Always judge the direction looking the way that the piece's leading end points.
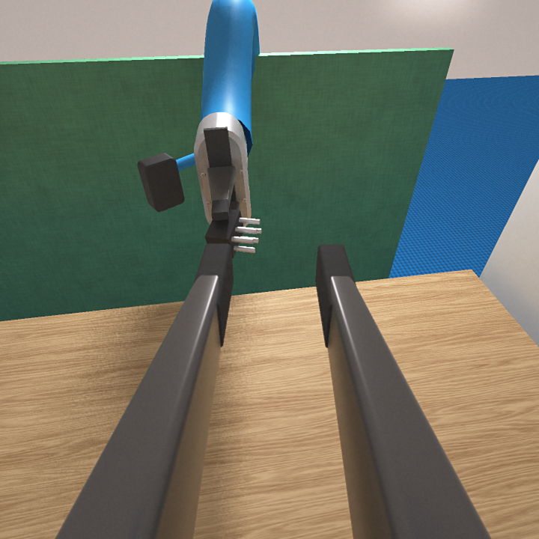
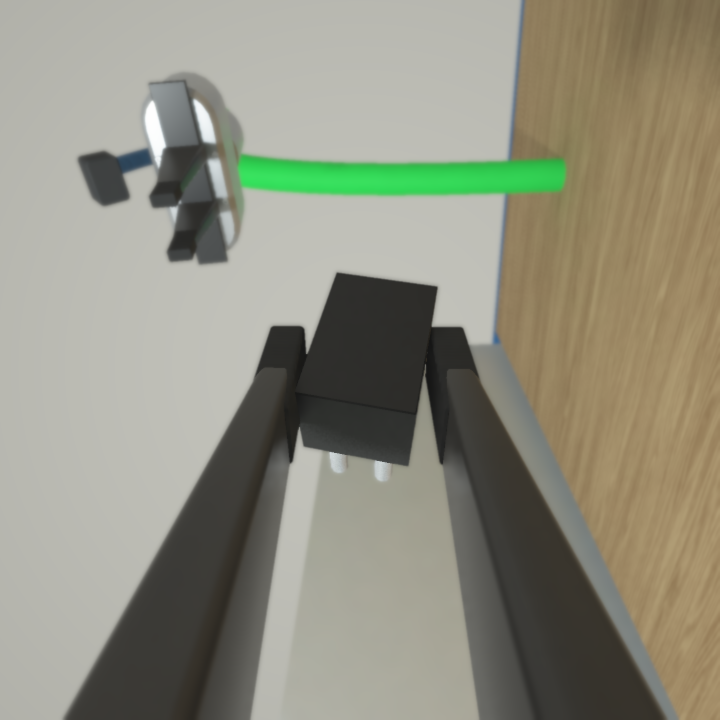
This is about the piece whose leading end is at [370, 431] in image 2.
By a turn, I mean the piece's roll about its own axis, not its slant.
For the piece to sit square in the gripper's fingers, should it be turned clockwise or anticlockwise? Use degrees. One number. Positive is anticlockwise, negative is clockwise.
+11.3
